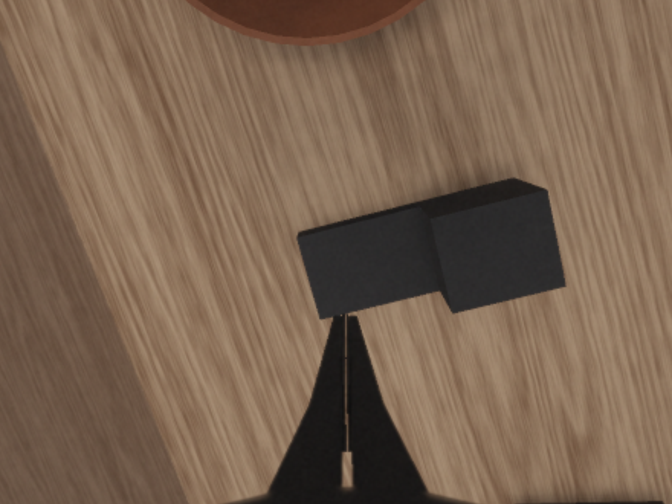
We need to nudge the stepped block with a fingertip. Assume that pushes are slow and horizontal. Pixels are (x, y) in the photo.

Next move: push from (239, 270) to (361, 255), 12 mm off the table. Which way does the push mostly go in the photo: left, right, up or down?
right

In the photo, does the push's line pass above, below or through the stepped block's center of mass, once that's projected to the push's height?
Through it

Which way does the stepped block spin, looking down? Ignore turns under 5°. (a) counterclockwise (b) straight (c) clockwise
b
